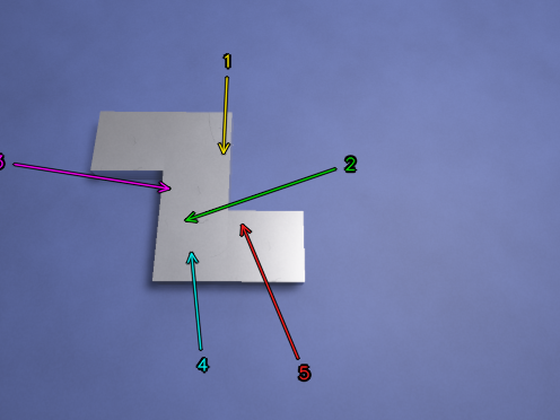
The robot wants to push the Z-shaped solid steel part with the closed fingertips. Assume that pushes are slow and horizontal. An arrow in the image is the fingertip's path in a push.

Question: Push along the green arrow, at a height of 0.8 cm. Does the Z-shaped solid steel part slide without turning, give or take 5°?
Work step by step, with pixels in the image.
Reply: The push goes from [335, 169] to [186, 220].
In the image, it goes mostly left.
The center of mass is at [197, 194].
The push's line passes below the center of mass.
Pushing left, below the center of mass, turns it clockwise.
Answer: No
